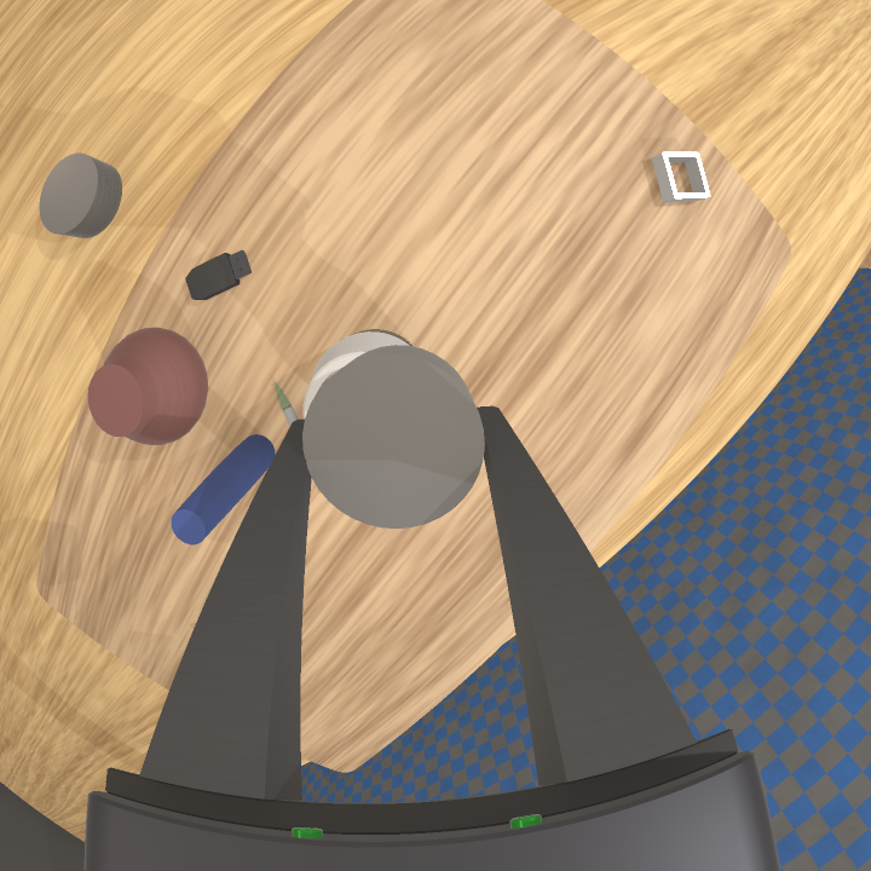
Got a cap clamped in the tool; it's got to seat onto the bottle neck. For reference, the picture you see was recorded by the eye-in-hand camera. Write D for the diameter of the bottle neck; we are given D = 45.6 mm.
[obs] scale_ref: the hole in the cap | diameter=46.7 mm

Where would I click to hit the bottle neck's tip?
(363, 413)
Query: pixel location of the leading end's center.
(398, 421)
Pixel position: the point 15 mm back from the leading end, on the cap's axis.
(395, 434)
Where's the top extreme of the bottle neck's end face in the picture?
(361, 354)
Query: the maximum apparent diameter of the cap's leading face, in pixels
151
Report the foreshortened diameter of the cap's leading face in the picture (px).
145
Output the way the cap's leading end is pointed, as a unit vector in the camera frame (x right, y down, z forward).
[0.00, -0.27, 0.96]
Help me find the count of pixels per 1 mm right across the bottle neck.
2.7
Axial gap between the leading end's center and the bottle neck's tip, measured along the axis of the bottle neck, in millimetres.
Unclear when looking along the axis: roughly 12 to 29 mm. A side view would help.
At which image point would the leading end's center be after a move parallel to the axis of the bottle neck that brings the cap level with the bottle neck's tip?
(399, 409)
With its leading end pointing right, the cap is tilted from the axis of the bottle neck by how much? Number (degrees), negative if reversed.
4
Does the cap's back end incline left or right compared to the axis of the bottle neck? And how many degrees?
4 deg left
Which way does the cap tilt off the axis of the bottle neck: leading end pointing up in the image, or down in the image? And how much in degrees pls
1 deg up
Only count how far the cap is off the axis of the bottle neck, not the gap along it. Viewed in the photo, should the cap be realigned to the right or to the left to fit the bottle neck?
Left
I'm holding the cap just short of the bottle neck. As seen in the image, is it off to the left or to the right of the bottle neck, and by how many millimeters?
To the right, 13.3 mm
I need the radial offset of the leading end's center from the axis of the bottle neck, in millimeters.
13.4
